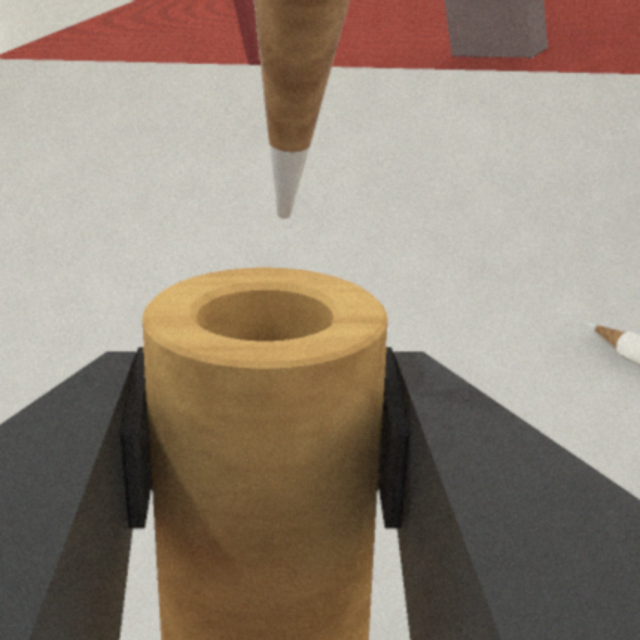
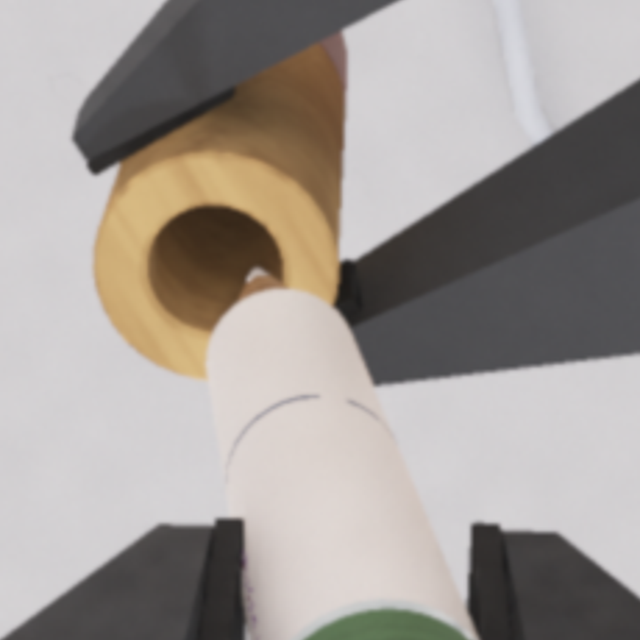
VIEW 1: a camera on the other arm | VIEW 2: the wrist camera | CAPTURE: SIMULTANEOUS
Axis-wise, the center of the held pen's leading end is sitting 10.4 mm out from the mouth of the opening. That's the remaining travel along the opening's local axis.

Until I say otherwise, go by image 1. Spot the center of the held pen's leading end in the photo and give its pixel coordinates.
[283, 215]
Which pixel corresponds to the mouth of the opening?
[264, 309]
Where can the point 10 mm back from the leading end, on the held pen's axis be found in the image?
[293, 92]
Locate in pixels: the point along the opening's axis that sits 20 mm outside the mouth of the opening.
[264, 75]
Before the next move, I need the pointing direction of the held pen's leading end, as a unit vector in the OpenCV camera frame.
[-0.06, 0.79, 0.60]
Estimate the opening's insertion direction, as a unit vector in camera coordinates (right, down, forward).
[0.00, 0.89, 0.45]
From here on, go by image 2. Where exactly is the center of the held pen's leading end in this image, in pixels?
[257, 275]
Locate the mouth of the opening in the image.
[215, 272]
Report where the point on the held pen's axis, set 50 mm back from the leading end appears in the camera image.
[319, 493]
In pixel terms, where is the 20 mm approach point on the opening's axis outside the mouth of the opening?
[196, 371]
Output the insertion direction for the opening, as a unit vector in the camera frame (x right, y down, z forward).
[0.01, -0.50, 0.86]
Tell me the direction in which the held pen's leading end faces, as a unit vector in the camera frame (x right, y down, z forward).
[-0.12, -0.37, 0.92]
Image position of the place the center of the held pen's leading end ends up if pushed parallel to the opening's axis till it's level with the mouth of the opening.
[263, 228]
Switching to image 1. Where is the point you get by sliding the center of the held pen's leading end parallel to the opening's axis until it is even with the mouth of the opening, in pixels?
[282, 337]
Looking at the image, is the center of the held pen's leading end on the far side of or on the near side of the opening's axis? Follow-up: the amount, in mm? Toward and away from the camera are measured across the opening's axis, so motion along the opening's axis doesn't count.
Near side, 5.7 mm
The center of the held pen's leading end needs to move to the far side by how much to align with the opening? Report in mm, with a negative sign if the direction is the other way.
5.7
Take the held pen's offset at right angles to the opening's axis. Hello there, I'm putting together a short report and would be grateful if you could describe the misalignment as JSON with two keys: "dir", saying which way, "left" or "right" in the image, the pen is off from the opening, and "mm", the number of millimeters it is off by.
{"dir": "right", "mm": 1.5}
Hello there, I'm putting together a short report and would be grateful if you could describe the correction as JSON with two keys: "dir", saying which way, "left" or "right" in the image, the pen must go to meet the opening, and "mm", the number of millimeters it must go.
{"dir": "left", "mm": 1.5}
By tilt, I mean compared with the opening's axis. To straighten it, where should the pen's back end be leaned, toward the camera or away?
It should be leaned away from the camera.
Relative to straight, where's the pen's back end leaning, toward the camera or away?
It's leaning toward the camera.
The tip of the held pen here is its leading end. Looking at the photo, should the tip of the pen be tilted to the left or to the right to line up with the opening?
To the right.
